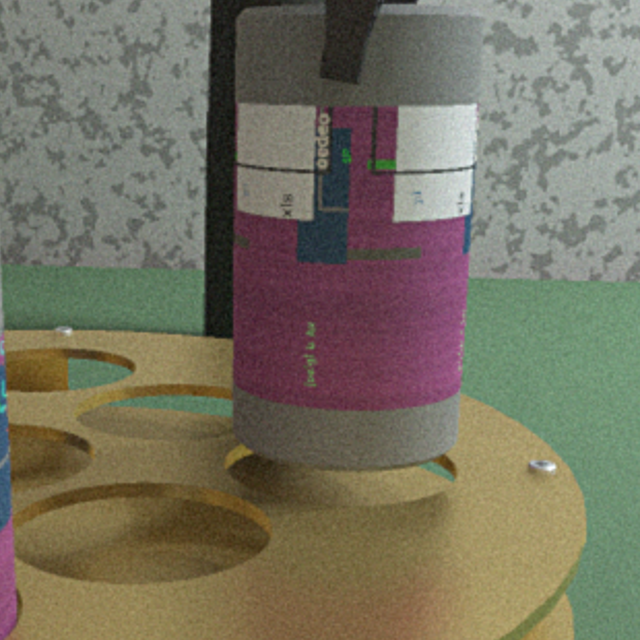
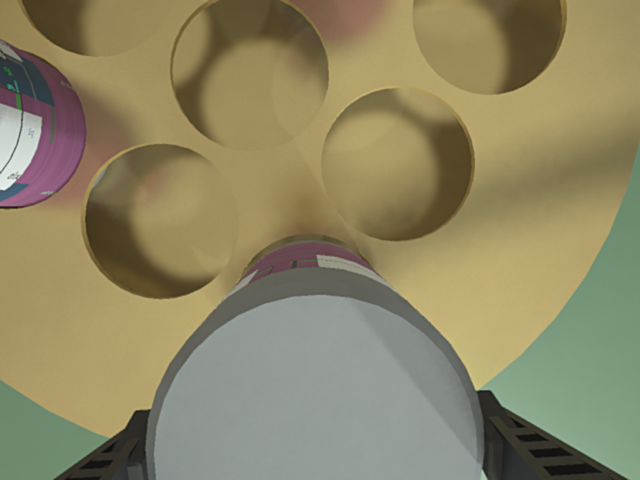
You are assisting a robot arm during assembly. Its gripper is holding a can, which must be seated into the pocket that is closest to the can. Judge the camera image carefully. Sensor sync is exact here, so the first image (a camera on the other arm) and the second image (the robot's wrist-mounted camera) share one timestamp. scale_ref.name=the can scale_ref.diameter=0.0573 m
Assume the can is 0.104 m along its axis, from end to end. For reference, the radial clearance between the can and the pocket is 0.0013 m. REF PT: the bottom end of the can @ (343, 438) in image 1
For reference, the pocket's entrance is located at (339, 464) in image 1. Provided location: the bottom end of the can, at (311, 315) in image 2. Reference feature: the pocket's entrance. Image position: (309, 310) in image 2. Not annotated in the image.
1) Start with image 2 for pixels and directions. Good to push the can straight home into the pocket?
Yes. It's lined up and straight, so slide it straight in.

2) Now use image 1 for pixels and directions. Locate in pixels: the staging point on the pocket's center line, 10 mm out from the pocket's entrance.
(341, 427)

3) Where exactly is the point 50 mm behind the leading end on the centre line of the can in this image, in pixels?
(350, 243)

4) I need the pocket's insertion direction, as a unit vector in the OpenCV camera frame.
[0.00, 0.96, 0.28]

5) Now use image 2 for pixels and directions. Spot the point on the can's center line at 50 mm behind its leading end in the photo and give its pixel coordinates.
(313, 355)

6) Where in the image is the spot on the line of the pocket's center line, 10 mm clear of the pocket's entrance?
(309, 315)

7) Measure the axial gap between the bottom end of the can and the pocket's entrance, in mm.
7 mm

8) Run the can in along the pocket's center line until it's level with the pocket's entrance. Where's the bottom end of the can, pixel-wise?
(310, 311)

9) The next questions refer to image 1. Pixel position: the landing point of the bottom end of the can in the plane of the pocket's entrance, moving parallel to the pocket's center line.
(342, 463)
